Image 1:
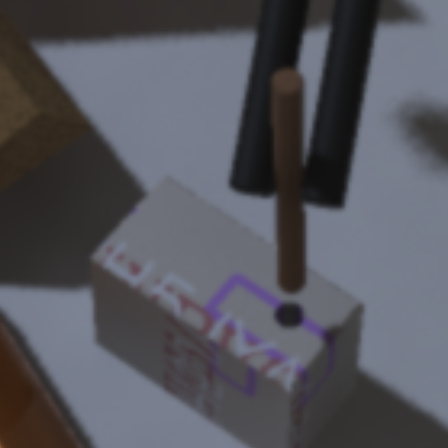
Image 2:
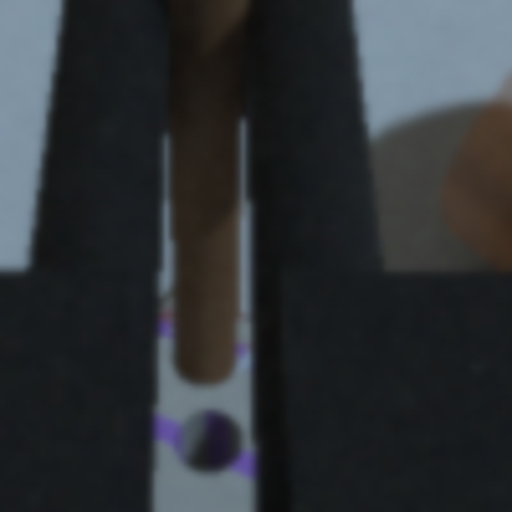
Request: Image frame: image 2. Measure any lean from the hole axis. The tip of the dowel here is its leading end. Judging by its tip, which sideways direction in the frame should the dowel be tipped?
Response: Right
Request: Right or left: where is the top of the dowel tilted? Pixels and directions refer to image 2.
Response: right
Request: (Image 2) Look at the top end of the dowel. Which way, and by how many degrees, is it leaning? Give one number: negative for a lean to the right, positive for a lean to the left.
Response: -2°
